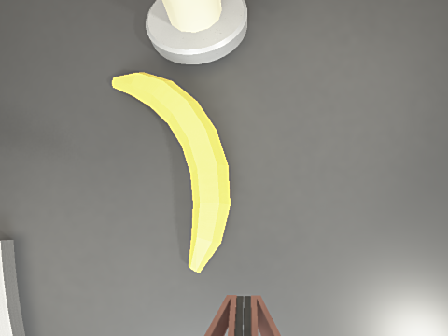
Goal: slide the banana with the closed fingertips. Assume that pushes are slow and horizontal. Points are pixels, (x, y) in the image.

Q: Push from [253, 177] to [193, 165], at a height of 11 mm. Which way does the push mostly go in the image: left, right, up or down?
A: left

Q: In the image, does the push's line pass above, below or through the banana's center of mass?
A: Below it

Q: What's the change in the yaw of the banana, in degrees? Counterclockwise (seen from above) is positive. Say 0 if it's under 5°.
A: -13
